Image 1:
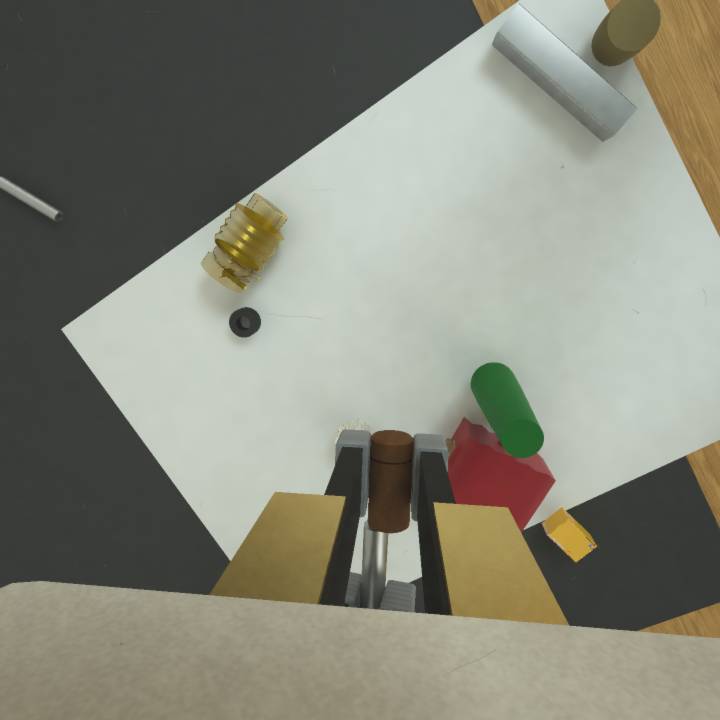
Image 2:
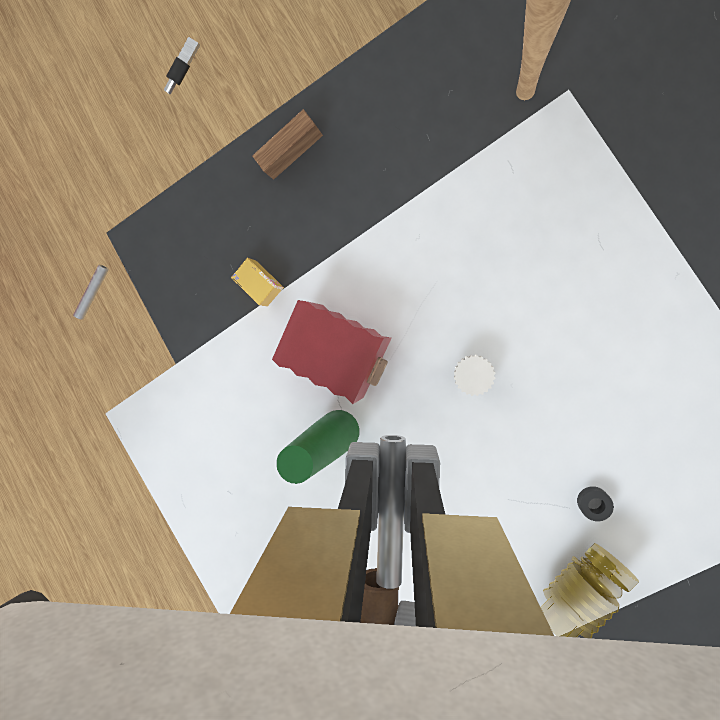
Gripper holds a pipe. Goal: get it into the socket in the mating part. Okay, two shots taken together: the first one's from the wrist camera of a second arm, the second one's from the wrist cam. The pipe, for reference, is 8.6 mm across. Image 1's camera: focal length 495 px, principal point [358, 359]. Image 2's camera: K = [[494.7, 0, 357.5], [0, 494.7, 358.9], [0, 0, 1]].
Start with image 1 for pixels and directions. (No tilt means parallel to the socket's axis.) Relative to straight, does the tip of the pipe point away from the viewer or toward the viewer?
toward
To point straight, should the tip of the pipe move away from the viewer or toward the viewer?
away
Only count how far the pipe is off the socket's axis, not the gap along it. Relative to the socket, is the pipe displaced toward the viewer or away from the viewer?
Toward the viewer
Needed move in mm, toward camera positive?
-1 mm
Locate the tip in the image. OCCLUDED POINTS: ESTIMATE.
[376, 524]
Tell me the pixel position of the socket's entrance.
[388, 523]
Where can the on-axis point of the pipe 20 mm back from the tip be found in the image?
[373, 576]
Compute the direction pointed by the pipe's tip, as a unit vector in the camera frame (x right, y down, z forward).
[0.04, -0.98, -0.19]
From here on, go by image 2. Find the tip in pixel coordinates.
[389, 581]
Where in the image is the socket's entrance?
[377, 579]
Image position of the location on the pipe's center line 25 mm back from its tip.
[391, 510]
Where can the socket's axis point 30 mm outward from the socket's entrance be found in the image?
[378, 496]
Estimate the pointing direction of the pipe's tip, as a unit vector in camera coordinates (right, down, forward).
[-0.02, 0.99, 0.10]
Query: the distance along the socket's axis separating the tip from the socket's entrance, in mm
0
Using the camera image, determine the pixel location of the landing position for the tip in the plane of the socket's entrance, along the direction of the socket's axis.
[389, 582]
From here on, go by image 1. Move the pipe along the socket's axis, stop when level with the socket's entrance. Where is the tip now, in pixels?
[376, 523]
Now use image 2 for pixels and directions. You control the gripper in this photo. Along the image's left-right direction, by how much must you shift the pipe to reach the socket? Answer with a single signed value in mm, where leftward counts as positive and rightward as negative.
+4 mm
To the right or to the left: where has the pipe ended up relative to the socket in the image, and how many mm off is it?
To the right, 4 mm
